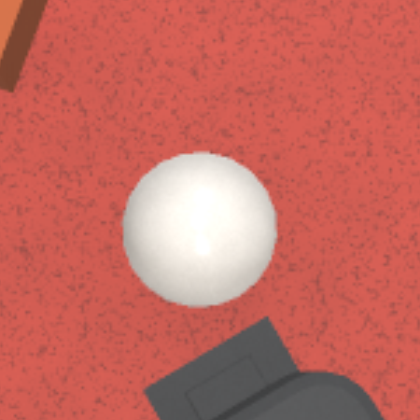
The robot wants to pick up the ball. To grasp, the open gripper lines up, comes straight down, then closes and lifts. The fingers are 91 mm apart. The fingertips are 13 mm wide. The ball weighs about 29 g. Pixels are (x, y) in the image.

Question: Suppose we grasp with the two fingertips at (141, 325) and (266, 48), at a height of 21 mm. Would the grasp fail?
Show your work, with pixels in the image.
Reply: Way in: clear.
The fingers overlap it by 24 mm from their tips.
Width at the pads: 44 mm
Once gripped, the pads press on it head-on.
Weight: about 29 g
Center of mass: (199, 229), 4 mm horizontally from the middle of where it's gripped
The pads can hold that.
Answer: No
